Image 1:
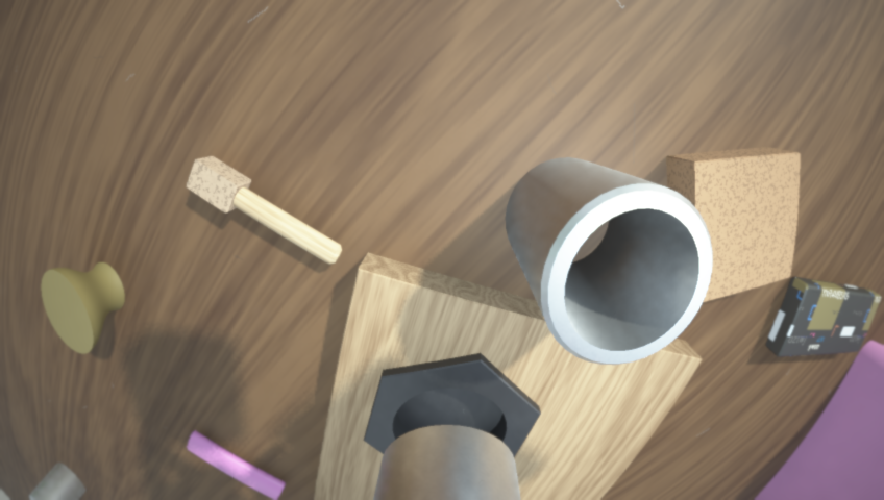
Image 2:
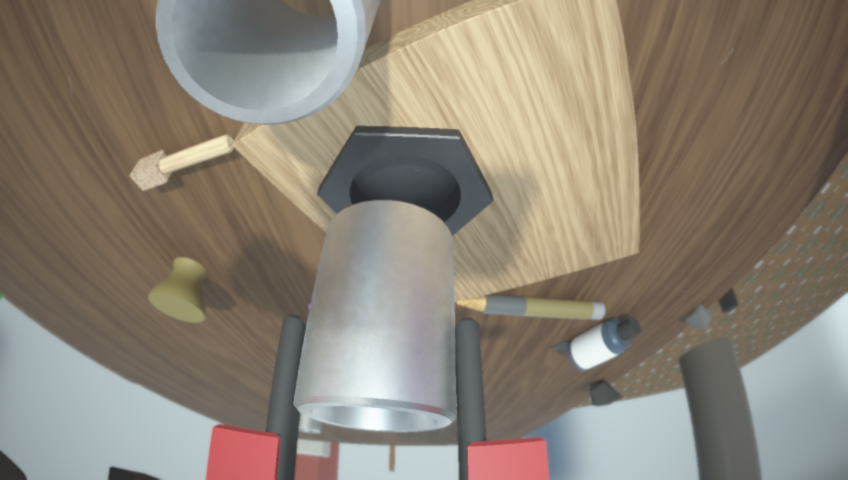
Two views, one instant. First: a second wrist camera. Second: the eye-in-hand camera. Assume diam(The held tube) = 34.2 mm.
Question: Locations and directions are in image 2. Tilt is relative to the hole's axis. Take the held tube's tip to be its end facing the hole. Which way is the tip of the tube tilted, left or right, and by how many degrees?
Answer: Right, 1.6 degrees

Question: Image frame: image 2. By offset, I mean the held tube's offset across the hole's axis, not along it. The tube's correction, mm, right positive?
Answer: 3.9 mm

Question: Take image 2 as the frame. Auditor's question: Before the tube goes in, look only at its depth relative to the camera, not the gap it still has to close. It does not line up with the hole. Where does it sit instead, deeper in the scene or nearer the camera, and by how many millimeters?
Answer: Nearer the camera, 3.2 mm

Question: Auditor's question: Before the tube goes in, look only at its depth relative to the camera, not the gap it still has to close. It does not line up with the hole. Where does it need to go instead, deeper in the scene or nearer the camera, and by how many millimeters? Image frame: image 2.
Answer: Deeper in the scene, 3.2 mm

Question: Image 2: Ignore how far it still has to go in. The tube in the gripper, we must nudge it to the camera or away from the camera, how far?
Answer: Away from the camera, 3.2 mm.
